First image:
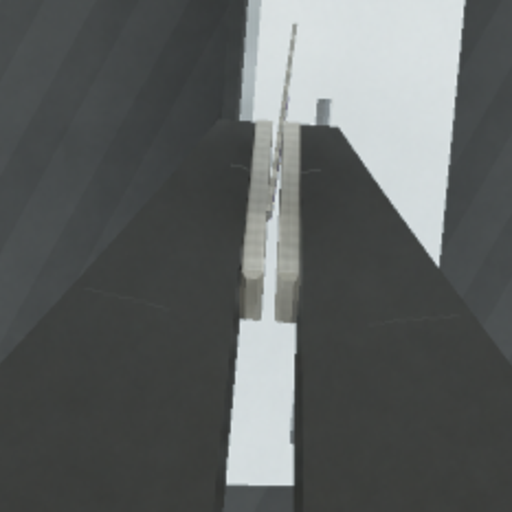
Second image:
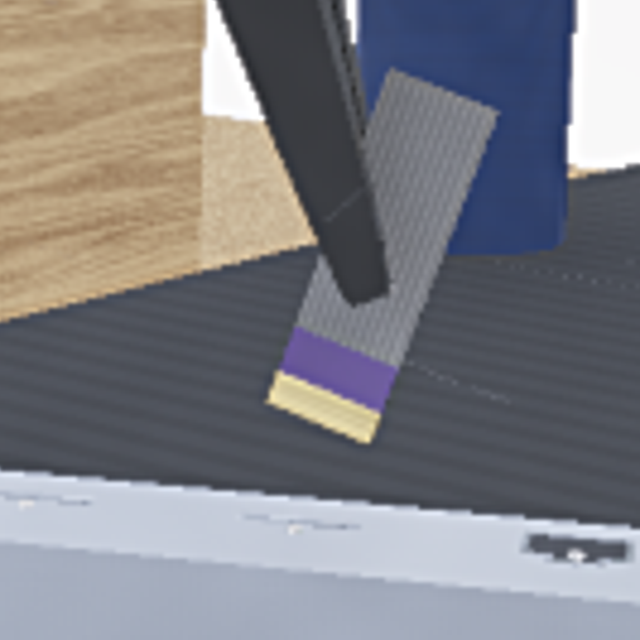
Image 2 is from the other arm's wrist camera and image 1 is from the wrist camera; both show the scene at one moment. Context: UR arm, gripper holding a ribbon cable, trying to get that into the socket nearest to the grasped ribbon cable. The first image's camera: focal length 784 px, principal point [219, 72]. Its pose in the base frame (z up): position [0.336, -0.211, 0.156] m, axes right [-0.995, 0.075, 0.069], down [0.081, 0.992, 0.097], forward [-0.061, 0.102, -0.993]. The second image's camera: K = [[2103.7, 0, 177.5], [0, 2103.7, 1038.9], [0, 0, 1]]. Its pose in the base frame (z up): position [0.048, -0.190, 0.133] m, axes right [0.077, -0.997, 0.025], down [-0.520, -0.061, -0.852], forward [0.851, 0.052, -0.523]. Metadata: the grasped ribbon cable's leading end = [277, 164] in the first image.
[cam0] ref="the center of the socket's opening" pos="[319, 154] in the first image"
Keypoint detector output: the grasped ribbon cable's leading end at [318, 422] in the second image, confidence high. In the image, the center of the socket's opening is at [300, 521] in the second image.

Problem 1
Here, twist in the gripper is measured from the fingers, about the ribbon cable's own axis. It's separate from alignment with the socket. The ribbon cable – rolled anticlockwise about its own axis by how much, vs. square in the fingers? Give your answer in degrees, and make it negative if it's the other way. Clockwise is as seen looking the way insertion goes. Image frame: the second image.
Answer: -5

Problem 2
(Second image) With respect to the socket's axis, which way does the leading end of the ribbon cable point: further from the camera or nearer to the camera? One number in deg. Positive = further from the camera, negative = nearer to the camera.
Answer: -6

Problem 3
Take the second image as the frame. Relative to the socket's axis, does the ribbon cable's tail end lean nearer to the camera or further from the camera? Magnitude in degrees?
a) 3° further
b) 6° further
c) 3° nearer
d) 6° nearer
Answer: b

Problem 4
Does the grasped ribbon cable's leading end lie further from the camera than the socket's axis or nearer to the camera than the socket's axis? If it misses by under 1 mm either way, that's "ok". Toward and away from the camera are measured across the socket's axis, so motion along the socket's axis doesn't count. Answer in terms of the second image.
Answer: further

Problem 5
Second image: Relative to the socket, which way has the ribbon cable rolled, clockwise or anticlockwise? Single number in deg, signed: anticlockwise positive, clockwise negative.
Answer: -5

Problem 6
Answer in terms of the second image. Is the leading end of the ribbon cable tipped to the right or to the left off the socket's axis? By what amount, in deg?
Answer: left, 18°

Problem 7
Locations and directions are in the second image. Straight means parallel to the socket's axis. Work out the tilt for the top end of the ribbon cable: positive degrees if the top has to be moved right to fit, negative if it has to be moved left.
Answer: -18°
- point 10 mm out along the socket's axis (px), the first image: [335, 169]
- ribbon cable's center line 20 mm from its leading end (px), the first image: [279, 146]
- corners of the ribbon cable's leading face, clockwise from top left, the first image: [282, 108], [287, 109], [271, 221], [266, 220]
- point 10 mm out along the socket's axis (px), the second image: [304, 444]
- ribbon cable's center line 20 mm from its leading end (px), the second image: [376, 268]
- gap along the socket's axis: 10.8 mm
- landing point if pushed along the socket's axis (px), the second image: [313, 504]
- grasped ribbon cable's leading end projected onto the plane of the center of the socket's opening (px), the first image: [266, 148]

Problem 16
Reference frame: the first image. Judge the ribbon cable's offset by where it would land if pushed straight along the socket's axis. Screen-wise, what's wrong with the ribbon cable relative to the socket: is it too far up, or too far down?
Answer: It's too far up on the screen.

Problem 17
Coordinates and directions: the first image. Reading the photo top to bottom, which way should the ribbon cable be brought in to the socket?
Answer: Toward the bottom
